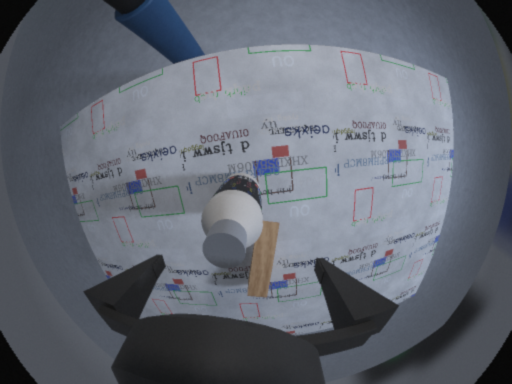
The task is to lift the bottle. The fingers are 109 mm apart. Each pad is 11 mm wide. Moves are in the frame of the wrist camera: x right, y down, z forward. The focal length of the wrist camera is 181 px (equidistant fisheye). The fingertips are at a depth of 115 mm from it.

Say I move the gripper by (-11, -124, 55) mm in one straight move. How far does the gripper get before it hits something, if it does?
All the way

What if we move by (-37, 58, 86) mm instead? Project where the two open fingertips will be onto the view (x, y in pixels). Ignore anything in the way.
(175, 275) and (259, 280)

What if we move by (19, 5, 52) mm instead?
(206, 249) and (317, 248)
